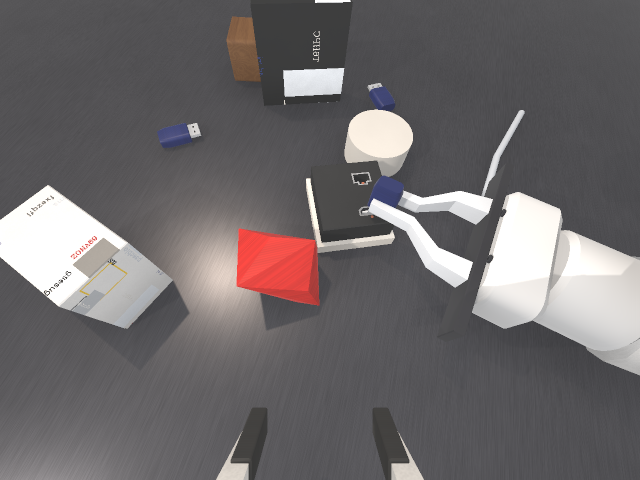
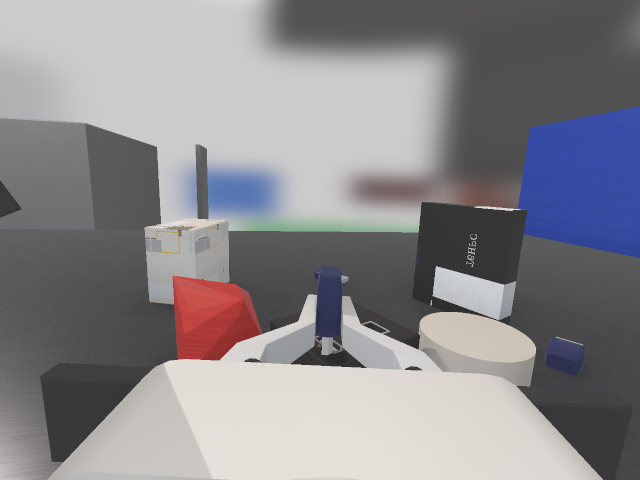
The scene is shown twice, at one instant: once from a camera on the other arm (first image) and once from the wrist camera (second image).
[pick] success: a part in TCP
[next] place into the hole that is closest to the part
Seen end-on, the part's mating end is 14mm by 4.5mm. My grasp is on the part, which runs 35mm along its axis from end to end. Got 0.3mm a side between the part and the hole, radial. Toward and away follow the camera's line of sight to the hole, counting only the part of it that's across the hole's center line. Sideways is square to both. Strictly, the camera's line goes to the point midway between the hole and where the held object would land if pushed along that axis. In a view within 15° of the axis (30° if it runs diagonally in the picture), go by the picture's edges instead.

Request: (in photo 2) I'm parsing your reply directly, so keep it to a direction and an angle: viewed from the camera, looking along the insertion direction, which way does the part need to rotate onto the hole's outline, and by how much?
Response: counterclockwise 37.1°

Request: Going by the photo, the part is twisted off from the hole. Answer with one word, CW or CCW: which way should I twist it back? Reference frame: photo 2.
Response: CCW

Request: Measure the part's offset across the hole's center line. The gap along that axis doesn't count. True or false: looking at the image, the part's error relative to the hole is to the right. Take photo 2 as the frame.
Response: False

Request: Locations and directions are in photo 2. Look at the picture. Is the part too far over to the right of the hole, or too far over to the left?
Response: left

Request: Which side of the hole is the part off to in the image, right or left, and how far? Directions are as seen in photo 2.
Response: Left, 0.8 mm

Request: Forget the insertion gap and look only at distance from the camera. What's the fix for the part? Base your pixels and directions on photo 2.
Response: Move it away from the camera.

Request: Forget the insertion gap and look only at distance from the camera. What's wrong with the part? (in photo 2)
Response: Too close to the camera.

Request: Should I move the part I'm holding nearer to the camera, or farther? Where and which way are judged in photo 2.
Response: I should move it farther.
